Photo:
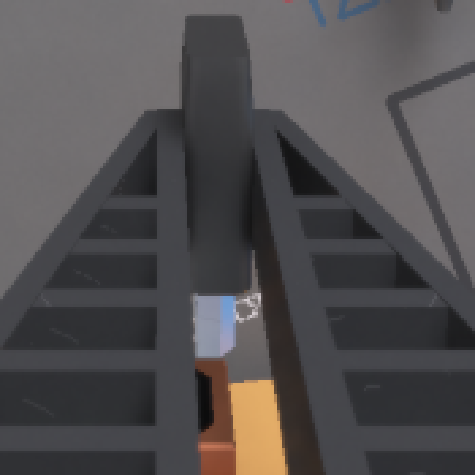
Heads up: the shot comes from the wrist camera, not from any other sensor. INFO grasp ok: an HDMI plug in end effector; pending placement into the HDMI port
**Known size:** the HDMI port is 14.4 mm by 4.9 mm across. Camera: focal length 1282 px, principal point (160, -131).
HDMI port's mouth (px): (192, 399)
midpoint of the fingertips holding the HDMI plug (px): (213, 153)
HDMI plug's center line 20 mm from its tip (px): (214, 169)
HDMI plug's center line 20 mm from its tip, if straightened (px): (214, 169)
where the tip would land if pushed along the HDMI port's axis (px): (213, 390)
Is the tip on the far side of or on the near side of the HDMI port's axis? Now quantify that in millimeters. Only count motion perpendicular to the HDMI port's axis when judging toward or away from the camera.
2 mm to the far side
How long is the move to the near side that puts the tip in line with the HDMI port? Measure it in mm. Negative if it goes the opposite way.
2
